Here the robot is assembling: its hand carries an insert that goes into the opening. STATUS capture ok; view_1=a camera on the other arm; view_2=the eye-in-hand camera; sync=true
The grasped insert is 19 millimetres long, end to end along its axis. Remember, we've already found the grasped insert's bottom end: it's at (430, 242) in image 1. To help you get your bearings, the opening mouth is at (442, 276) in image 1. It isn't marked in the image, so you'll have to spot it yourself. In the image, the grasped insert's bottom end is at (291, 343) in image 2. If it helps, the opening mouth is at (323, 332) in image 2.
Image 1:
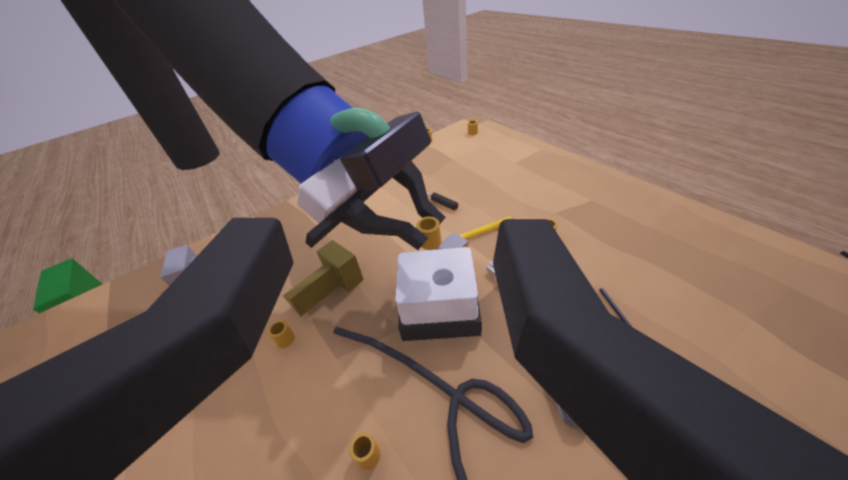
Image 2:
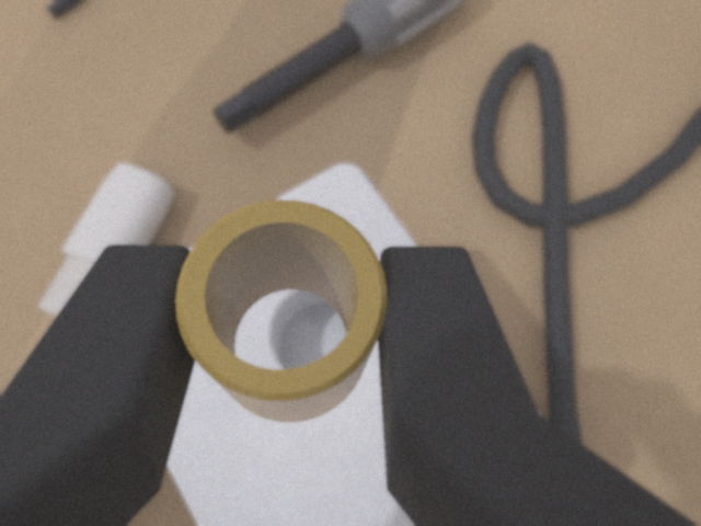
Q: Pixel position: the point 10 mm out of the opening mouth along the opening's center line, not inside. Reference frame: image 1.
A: (441, 268)

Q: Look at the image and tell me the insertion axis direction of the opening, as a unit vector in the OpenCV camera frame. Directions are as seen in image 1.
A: [0.11, 0.74, 0.66]

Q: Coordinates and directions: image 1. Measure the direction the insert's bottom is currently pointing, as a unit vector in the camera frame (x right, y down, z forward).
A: [0.13, 0.71, 0.69]

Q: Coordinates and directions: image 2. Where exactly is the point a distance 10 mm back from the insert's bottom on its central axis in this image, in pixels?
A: (287, 320)

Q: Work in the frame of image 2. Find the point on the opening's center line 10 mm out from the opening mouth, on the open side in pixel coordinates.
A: (321, 317)

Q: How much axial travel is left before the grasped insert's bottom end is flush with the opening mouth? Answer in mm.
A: 34.1 mm

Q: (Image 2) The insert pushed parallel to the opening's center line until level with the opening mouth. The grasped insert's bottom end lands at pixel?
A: (307, 386)

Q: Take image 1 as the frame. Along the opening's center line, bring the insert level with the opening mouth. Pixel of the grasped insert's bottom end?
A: (434, 271)

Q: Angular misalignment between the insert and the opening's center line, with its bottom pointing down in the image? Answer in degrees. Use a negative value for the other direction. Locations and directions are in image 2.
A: 0

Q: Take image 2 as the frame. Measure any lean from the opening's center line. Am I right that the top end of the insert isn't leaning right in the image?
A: No

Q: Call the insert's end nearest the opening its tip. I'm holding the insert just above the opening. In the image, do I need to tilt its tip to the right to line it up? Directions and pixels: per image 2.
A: Yes

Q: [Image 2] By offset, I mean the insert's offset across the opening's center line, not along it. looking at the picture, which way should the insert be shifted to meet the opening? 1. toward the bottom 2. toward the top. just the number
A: 2

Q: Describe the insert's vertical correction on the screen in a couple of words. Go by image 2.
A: Move it up
